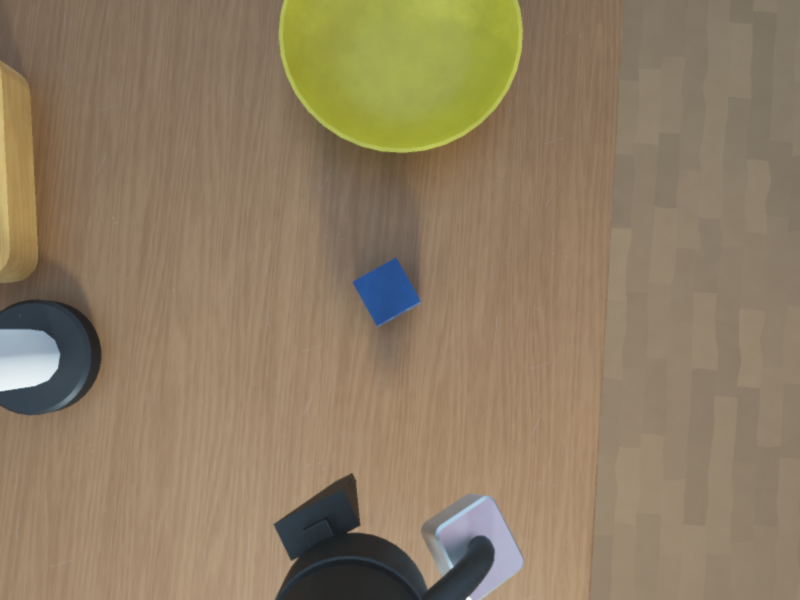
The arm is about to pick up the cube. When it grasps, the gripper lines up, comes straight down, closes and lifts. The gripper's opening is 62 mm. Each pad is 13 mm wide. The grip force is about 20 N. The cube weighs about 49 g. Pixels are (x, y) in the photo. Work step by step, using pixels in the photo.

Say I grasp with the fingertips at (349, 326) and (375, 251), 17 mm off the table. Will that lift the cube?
Way in: clear.
The fingers overlap it by 21 mm from their tips.
They meet a corner or a slope.
That's too steep for friction to hold.
Answer: No
